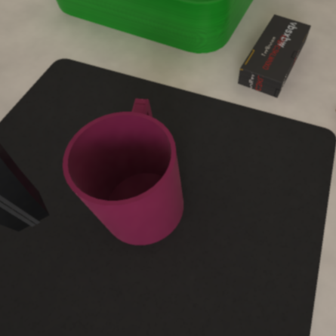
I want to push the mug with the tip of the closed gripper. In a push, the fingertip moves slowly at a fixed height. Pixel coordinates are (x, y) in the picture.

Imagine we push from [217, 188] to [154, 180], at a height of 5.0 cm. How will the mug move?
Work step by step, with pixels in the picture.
In the picture, it goes mostly left.
The center of mass is at [137, 182].
The push's line passes through the center of mass.
Pushing left, through the center of mass, slides it with almost no turn.
Answer: It slides along with almost no turn.
